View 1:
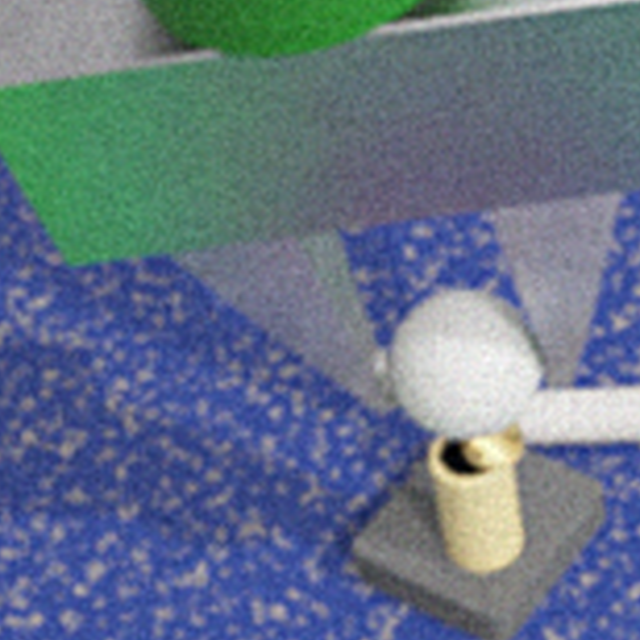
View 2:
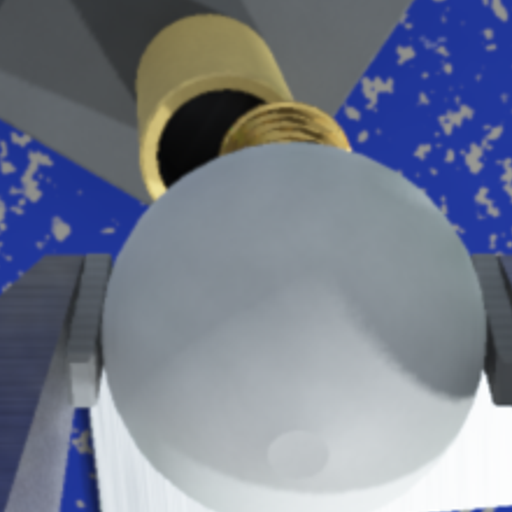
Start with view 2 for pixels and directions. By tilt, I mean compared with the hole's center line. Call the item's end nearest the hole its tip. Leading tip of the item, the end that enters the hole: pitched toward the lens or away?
Toward the lens
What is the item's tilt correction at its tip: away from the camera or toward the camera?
The tip needs 8° away from the camera.
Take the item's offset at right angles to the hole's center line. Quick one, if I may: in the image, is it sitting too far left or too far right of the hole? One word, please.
right
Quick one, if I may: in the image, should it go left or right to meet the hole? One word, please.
left
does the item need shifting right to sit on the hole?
no
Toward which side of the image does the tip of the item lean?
Right
